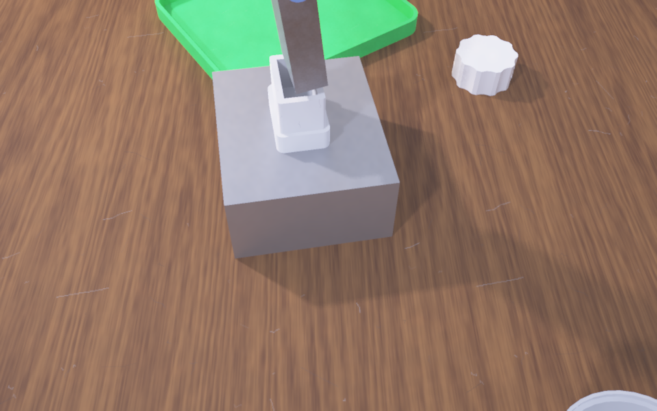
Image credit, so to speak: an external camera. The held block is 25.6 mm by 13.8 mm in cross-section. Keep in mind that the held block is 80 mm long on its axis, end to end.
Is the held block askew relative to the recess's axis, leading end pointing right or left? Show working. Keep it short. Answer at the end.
Leading end at (304, 69)
30 mm back along its center line: (295, 13)
If it were straight, that would be at (302, 7)
The difference has a component of 7.6 px left
At about 2.6 px/mm, that's 7.6 / 2.6 = 2.9 mm
Its upper end leans asin(2.9 / 30) = 6° that way, so its leading end points right
So: Right
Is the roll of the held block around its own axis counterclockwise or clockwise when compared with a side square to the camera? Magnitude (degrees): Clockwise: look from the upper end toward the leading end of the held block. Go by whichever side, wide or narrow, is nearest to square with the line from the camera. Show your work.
Across its leading end, its midline runs from (288, 73) to (320, 64)
Square to the camera, that would run from (288, 71) to (320, 66)
So it's rolled about 7° counterclockwise
So: 7 deg counterclockwise
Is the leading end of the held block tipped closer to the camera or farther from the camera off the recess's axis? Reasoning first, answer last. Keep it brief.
If it were straight, the held block would be seen about 51° from end-on
It's seen about 44° from end-on
Its upper end leans 51 - 44 = 7° closer to the camera, so its leading end points farther from the camera
So: Farther
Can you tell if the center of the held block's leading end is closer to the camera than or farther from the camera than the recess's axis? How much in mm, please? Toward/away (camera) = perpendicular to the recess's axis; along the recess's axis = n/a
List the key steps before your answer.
Leading end at (304, 69), recess at (296, 76)
Gap along the axis ≈ 6.9 mm
Pushed straight in, it lands at (304, 81)
Its miss has a component of 5.4 px closer to the camera
Scale that way ≈ 1.51 px/mm
Offset = 5.4 / 1.51 = 3.6 mm
So: 3.6 mm closer
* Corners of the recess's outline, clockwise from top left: (276, 59), (308, 56), (317, 94), (283, 98)
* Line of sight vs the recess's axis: 50 deg
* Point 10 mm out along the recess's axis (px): (295, 58)
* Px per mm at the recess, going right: 2.3
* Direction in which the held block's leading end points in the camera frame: [0.09, 0.52, 0.85]
